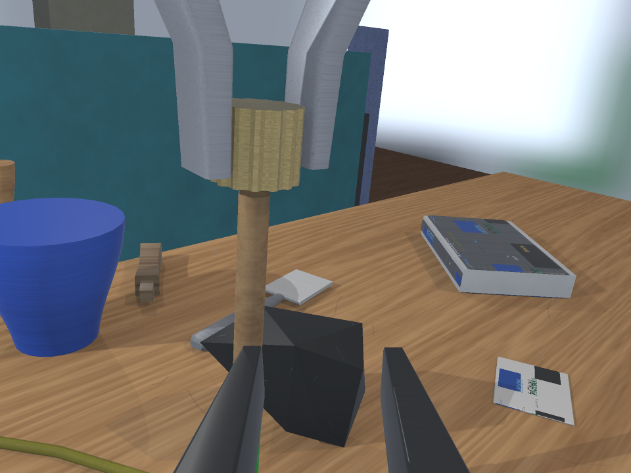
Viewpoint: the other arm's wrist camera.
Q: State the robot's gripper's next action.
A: It's lined up and straight, so guide it straight on.
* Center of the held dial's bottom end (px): [255, 179]
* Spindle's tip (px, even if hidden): [254, 188]
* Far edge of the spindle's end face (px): [254, 185]
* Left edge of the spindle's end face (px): [243, 188]
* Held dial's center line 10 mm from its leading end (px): [256, 140]
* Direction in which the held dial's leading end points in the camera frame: [-0.08, 0.94, 0.34]
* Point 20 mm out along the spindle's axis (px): [258, 108]
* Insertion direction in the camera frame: [-0.08, 0.94, 0.34]
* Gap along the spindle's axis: 2.4 mm
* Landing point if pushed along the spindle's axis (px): [254, 188]
